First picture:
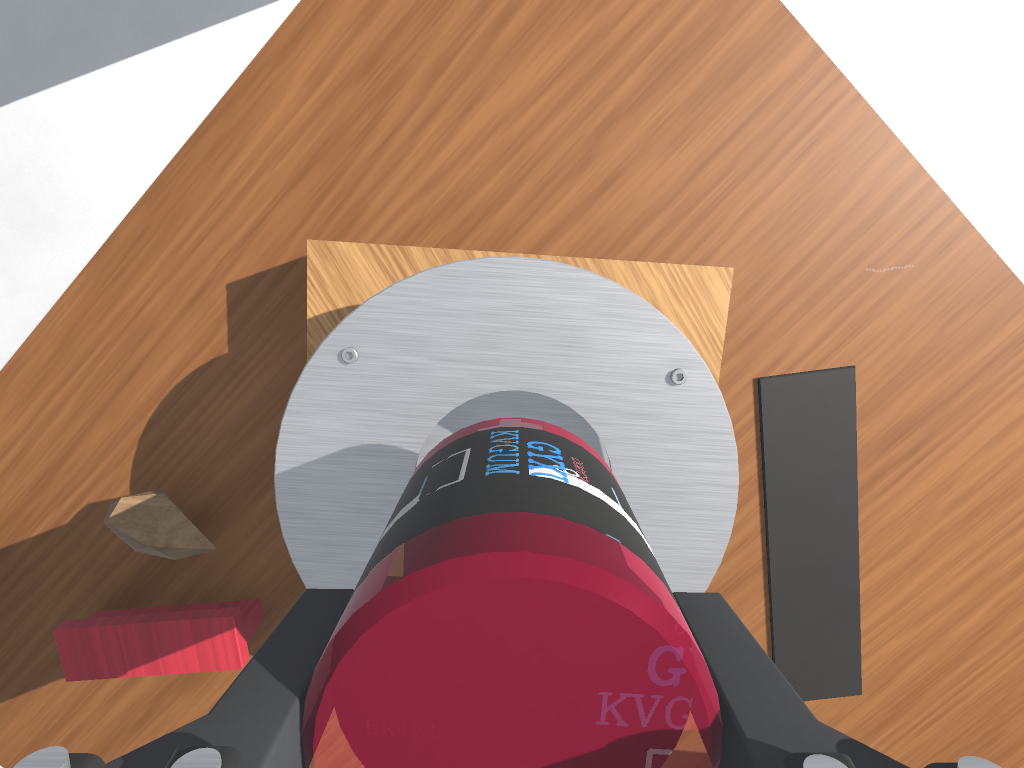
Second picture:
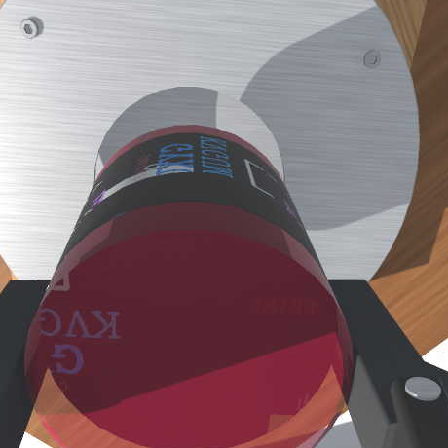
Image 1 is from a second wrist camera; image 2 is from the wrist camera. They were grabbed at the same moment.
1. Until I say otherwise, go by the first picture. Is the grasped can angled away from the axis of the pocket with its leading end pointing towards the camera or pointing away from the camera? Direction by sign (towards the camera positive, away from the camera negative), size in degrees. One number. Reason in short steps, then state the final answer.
If it were straight, the grasped can would be seen about 24° from end-on
It's seen about 25° from end-on
Its rear end leans 25 - 24 = 1° away from the camera, so its leading end points towards the camera
Final answer: +1

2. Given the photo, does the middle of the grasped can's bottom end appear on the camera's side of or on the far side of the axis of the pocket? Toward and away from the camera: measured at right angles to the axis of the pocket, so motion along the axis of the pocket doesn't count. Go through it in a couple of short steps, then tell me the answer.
The first picture: leading end at (513, 523), pocket at (513, 488)
The second picture: leading end at (191, 229), pocket at (190, 189)
Let g be the gap along the axis, d the offset away from the first picture's camera, and s the offset to the right in the first picture
s ≈ 0.0 mm
In the first picture it looks 7.9 mm out along the axis: 0.36 g + 0.93 d = 7.9
In the second picture it looks 9.7 mm out along the axis: 0.31 g - 0.95 d = 9.7
Solving: g = 26.2 mm, d = -1.7 mm
Final answer: Camera's side
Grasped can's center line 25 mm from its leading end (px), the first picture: (512, 581)
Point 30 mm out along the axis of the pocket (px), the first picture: (512, 537)
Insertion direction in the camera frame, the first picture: [0.00, -0.19, 0.98]
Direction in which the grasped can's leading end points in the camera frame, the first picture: [0.00, -0.19, 0.98]
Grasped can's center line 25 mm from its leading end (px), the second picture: (191, 274)
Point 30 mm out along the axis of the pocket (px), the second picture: (191, 229)
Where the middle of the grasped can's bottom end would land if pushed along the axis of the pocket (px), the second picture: (190, 194)
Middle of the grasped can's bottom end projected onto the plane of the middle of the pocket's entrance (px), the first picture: (513, 482)
